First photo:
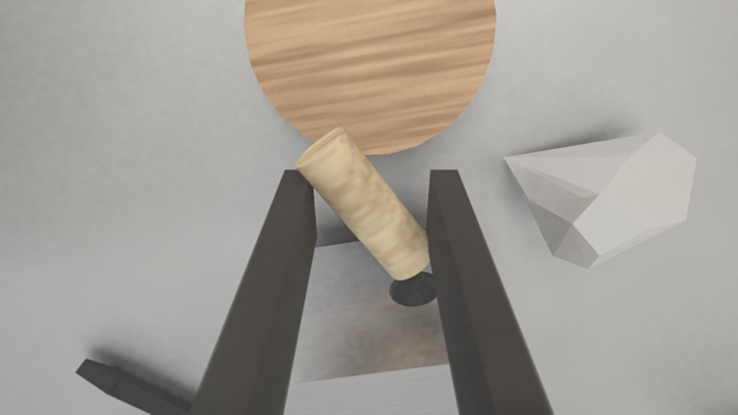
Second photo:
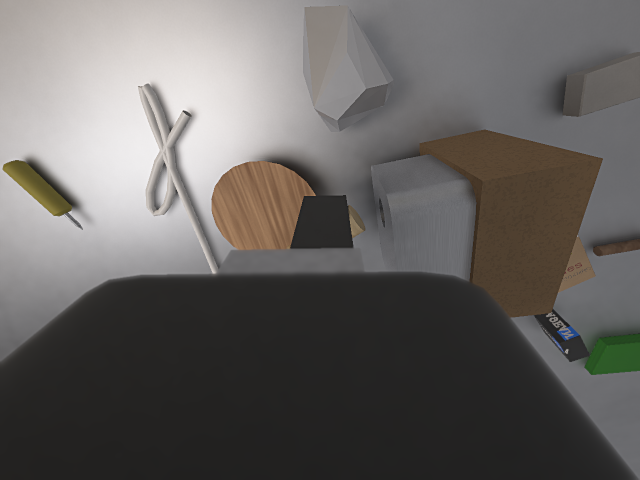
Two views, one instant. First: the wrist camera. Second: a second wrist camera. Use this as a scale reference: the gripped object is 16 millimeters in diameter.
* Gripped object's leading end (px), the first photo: (412, 259)
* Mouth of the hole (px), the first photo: (415, 287)
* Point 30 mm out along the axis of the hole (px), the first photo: (400, 207)
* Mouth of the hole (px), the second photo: (381, 212)
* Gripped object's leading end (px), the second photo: (357, 217)
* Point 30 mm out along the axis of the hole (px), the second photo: (326, 222)
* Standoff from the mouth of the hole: 1.34 cm
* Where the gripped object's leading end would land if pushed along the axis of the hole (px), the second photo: (382, 213)
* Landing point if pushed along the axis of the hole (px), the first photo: (418, 293)
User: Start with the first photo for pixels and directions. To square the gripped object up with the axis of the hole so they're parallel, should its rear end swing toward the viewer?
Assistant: Yes
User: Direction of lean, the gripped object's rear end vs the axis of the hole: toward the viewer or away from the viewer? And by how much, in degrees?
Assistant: 3 degrees away
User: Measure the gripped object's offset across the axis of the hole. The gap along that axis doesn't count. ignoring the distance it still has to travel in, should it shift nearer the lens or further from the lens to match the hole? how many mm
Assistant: further from the lens, 2.7 mm
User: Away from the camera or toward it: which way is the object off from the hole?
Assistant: toward
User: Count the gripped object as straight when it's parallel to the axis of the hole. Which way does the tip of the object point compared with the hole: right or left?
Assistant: Right
